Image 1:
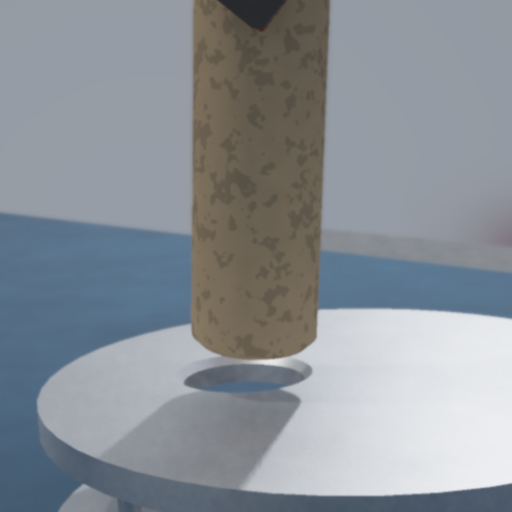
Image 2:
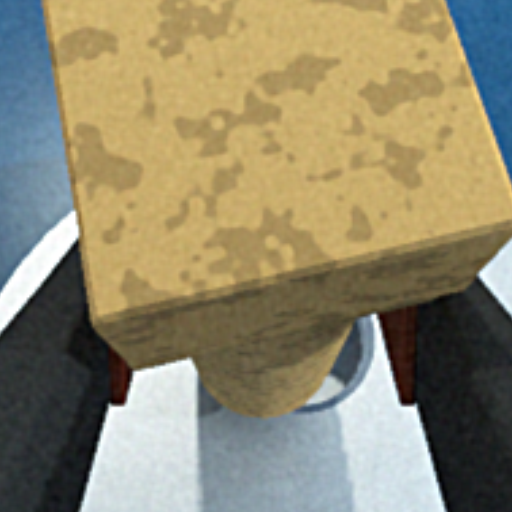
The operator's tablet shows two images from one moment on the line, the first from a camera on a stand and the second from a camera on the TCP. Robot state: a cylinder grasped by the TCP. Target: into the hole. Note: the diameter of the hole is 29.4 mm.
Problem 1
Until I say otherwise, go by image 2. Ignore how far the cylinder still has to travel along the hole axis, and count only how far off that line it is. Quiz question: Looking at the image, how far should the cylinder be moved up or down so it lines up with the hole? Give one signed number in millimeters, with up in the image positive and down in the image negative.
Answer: +5.0 mm

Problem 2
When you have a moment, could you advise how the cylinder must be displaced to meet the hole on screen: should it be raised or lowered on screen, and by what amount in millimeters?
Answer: Raised, 5.0 mm

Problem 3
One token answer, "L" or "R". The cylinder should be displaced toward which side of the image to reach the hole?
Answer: R

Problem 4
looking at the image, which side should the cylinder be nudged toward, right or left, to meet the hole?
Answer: right

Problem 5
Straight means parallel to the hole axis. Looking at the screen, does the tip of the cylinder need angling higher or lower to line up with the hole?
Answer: Lower

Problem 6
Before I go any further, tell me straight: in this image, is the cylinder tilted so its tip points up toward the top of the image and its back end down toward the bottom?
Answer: Yes

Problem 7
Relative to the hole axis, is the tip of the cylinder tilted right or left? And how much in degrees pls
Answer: 5 deg right
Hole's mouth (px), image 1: [243, 372]
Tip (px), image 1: [253, 340]
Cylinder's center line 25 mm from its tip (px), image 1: [256, 236]
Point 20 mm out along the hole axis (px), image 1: [239, 291]
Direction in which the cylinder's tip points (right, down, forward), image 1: [0.01, 0.96, 0.27]
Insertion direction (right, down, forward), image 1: [0.06, 0.98, 0.17]
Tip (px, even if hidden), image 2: [262, 344]
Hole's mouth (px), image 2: [300, 333]
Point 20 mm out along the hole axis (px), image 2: [311, 308]
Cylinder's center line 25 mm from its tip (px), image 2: [262, 323]
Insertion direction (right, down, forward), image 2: [-0.08, 0.49, 0.87]
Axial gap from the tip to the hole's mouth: 10.3 mm
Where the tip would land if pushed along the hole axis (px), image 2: [258, 355]
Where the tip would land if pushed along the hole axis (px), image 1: [255, 383]
